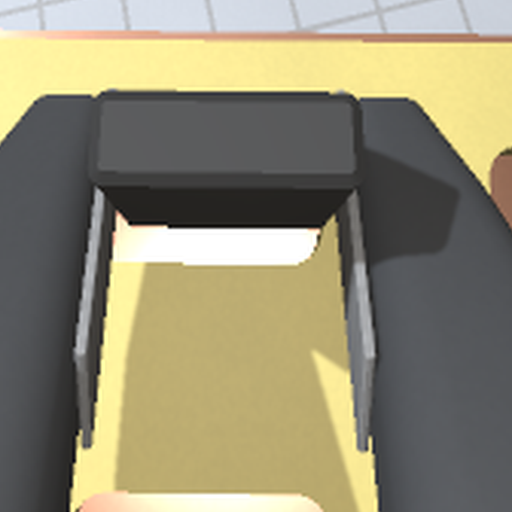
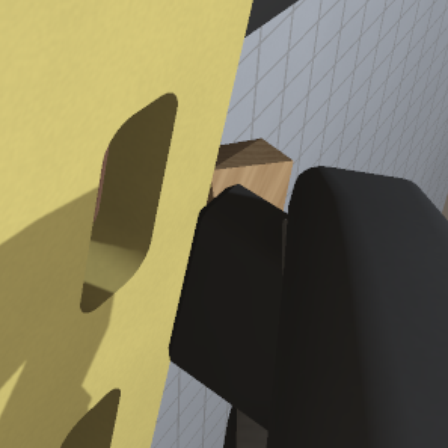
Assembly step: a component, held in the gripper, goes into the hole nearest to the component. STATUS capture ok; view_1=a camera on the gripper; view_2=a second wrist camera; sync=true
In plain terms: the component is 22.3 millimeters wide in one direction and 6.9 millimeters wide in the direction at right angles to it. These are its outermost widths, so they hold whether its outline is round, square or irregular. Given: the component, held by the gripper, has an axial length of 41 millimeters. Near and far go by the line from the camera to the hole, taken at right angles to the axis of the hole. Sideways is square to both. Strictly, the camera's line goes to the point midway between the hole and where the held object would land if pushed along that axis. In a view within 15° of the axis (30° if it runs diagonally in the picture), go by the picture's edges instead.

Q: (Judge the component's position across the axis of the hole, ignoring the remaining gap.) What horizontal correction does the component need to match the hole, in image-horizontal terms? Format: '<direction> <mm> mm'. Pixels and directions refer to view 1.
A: left 2.5 mm
